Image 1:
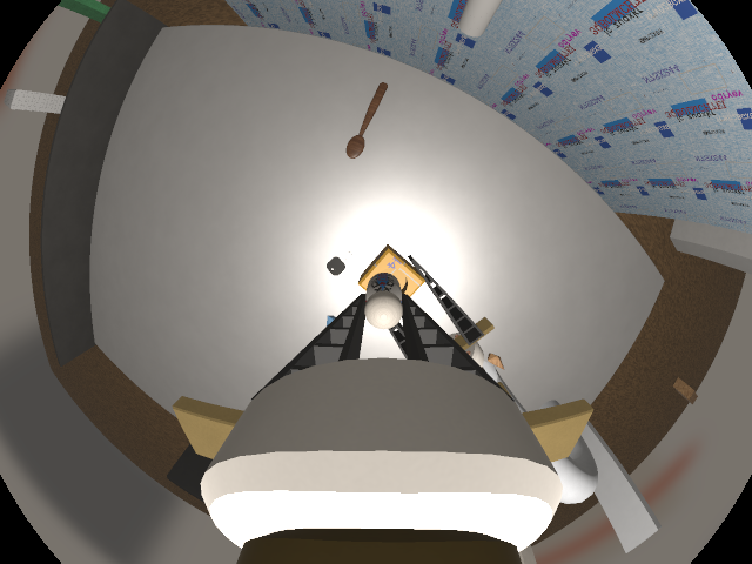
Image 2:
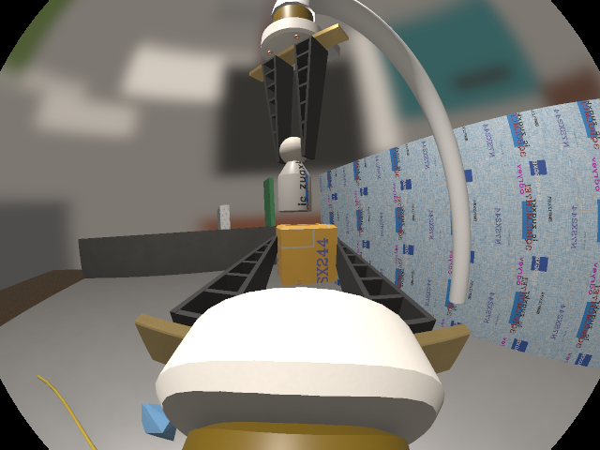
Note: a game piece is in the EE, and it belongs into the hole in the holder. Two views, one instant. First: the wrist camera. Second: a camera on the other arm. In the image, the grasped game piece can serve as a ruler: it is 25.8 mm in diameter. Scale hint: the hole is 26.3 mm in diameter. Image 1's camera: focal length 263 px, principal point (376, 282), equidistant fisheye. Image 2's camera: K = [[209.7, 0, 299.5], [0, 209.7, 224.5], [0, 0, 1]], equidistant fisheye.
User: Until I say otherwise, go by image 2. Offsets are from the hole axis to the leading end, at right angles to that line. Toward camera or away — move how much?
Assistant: 3.1 mm toward the camera.

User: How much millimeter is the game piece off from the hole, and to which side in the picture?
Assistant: 5.5 mm to the left

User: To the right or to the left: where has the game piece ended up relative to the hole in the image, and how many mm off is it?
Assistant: To the left, 5.5 mm

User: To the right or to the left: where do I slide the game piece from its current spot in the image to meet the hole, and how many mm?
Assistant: To the right, 5.5 mm
